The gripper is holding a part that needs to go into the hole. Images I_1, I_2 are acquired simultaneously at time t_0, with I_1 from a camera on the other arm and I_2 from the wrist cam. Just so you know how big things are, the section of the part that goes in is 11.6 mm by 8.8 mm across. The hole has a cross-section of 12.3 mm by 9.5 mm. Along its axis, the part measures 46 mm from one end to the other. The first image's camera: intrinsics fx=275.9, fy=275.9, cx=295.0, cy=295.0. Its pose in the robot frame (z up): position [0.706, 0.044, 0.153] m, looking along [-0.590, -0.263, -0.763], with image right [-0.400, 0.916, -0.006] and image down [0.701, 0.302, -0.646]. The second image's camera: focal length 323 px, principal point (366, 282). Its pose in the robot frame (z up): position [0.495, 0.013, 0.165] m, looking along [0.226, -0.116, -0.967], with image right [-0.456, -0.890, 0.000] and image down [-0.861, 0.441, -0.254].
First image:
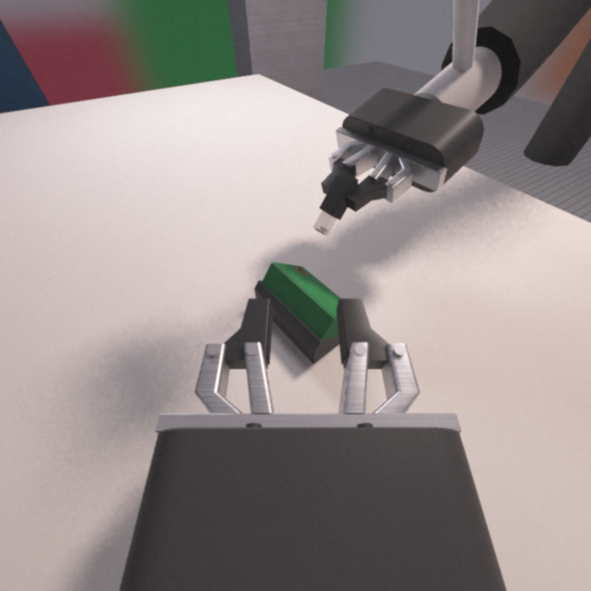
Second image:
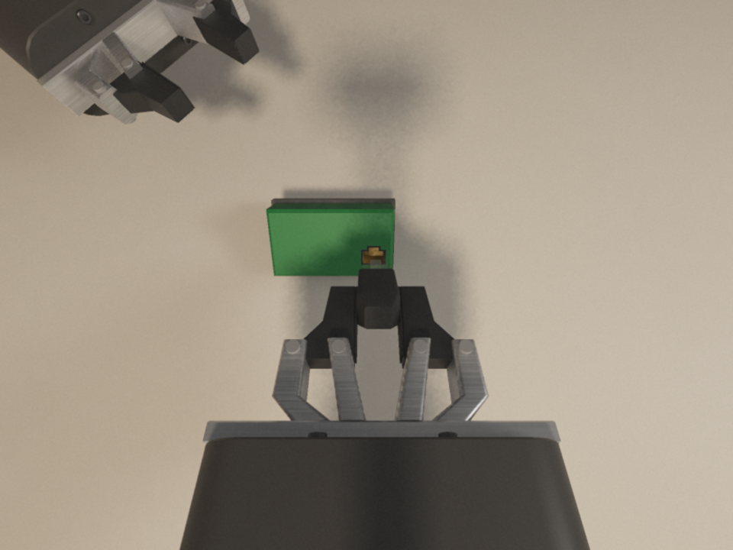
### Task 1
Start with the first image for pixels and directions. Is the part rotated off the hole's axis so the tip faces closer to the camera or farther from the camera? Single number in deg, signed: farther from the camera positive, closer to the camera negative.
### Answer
0
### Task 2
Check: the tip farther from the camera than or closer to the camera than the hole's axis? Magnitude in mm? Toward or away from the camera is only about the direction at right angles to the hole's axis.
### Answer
4.8 mm closer
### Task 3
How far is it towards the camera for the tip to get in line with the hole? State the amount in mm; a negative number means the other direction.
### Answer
-4.8
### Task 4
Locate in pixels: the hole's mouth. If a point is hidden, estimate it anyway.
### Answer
(302, 271)
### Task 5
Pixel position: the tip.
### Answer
(319, 231)
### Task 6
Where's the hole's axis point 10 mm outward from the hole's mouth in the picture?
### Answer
(307, 261)
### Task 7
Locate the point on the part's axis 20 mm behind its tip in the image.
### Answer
(332, 208)
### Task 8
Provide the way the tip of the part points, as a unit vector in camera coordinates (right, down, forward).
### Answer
[-0.47, 0.81, 0.36]
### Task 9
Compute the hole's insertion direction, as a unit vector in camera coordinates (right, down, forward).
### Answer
[-0.47, 0.81, 0.36]
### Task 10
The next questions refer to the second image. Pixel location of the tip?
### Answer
(375, 270)
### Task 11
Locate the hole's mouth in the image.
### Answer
(373, 257)
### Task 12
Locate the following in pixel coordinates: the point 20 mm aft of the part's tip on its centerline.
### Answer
(376, 287)
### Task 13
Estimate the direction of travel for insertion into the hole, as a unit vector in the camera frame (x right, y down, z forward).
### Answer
[0.00, -0.39, 0.92]
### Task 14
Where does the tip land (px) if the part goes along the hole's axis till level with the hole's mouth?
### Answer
(373, 247)
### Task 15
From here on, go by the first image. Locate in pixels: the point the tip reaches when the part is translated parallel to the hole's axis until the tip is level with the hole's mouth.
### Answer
(298, 270)
